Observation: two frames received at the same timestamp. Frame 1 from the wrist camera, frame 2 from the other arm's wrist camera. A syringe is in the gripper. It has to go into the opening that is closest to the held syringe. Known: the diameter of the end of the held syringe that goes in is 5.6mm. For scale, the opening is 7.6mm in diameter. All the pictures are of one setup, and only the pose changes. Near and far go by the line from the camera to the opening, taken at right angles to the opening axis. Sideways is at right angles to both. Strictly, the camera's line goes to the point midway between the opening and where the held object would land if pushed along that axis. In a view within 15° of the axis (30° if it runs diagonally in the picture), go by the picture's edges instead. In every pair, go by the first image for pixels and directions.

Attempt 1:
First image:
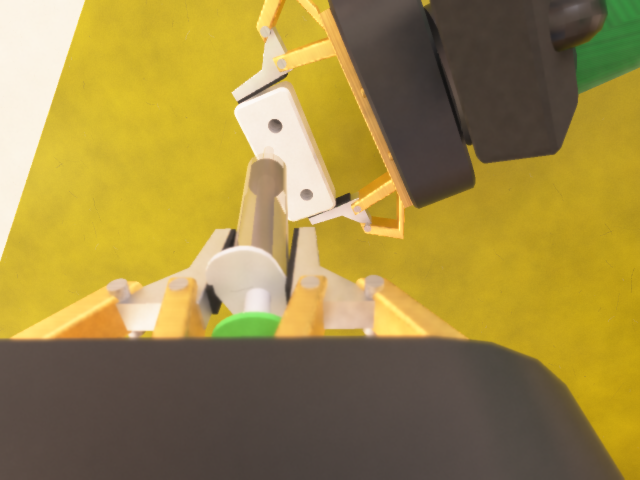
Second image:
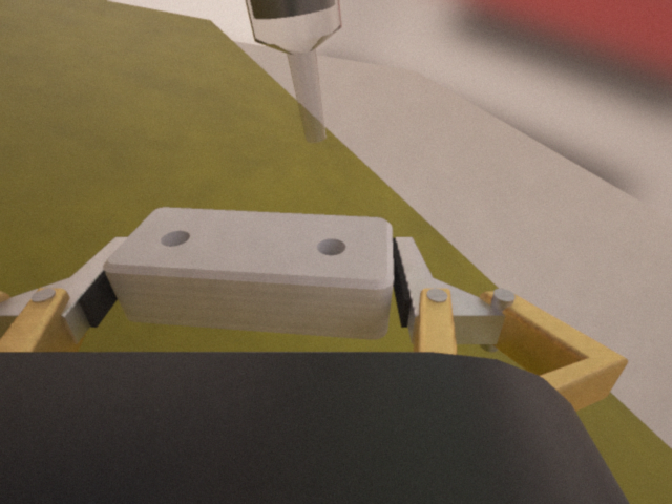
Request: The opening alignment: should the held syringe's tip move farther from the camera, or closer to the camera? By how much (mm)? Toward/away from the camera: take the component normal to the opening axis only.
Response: Closer, 2.7 mm

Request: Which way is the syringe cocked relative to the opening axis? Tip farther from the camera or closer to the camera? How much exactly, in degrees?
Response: Closer, 1.7°

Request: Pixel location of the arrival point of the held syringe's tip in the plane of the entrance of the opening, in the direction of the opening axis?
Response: (276, 132)

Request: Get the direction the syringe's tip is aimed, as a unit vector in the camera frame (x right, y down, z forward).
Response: [-0.08, -0.61, 0.79]

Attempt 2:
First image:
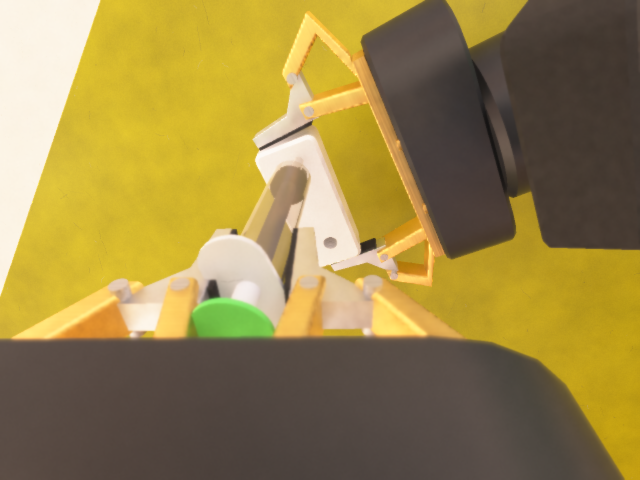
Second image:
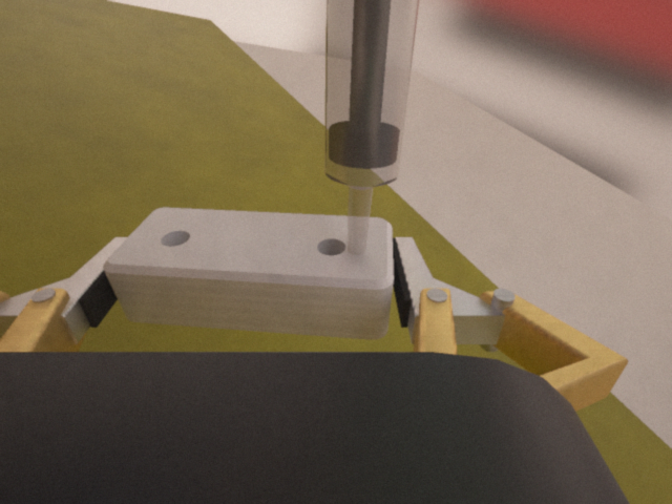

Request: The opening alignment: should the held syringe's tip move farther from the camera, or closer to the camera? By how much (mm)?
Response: Farther, 7.2 mm

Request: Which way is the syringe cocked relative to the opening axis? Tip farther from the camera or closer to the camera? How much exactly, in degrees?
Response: Closer, 1.1°

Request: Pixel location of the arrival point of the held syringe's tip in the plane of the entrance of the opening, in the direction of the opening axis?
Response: (298, 160)

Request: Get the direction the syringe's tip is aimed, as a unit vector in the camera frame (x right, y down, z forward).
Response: [0.09, -0.55, 0.83]

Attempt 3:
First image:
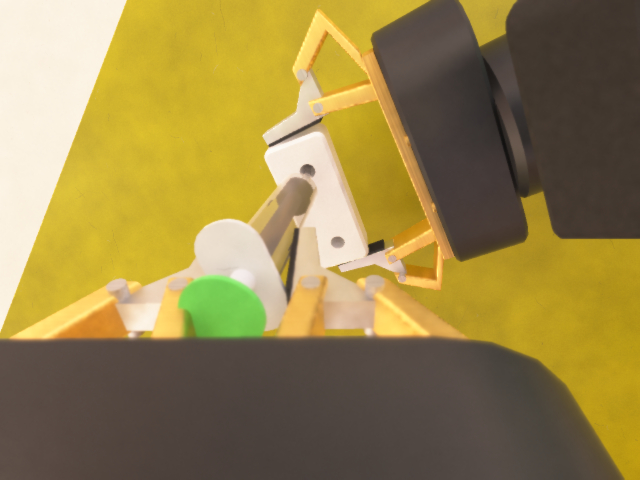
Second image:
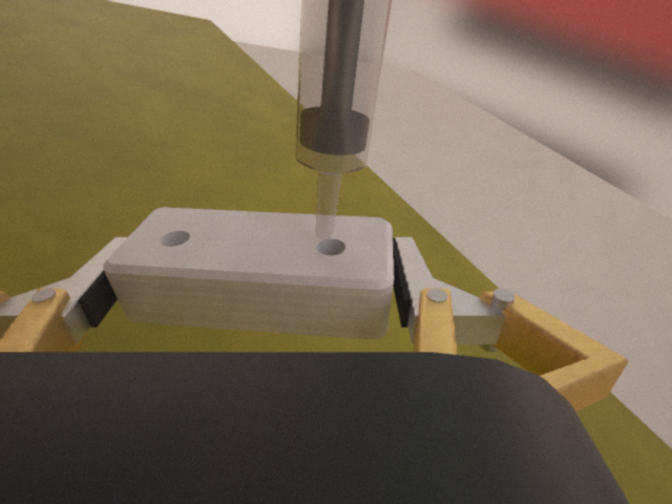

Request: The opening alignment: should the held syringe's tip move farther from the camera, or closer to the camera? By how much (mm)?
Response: Closer, 2.0 mm

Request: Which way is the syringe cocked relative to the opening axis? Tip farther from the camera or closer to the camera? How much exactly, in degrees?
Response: Farther, 3.1°

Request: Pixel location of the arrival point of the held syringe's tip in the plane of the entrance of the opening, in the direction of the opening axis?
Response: (307, 175)

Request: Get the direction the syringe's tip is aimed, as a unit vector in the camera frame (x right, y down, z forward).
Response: [0.14, -0.44, 0.89]

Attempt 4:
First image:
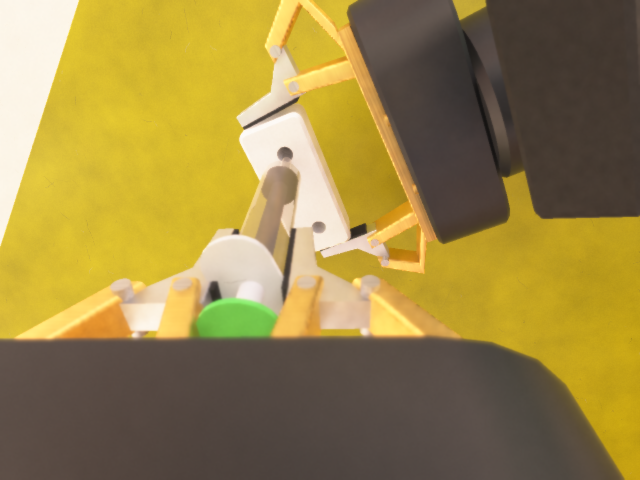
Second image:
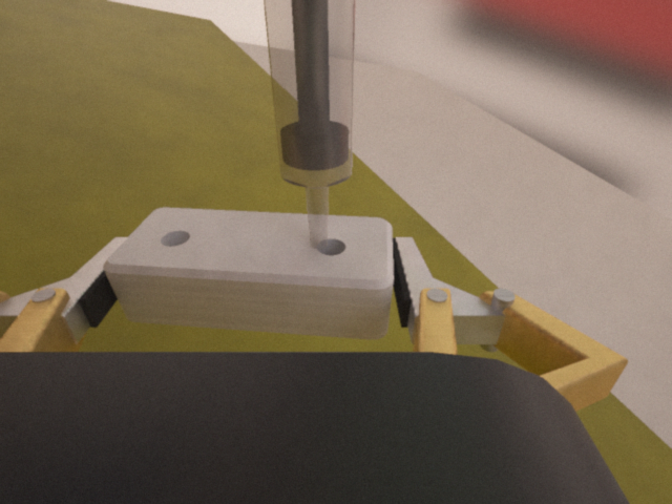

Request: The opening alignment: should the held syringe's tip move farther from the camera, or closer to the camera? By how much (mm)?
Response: Closer, 3.0 mm

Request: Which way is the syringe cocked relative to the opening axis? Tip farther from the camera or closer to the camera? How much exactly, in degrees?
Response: 0.0°

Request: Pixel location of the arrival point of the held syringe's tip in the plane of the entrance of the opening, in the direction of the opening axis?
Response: (286, 161)

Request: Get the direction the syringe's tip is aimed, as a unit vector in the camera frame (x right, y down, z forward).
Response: [0.02, -0.55, 0.84]

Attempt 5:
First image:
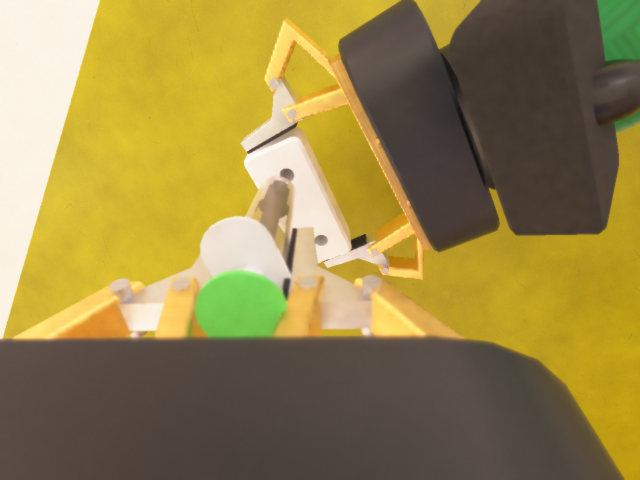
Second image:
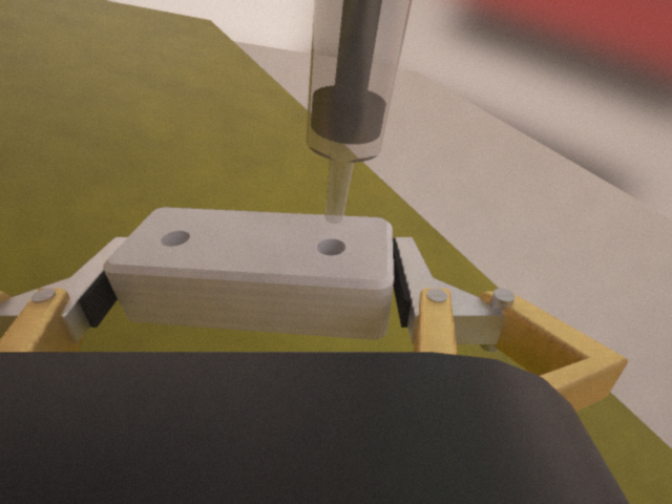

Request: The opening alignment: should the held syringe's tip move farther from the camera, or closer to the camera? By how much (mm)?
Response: Closer, 0.8 mm

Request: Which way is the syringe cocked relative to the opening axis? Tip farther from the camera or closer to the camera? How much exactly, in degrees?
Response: Farther, 9.0°

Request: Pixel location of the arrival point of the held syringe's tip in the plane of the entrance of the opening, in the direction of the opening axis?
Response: (283, 175)

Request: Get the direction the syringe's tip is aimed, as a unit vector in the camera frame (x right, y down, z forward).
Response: [-0.02, -0.41, 0.91]
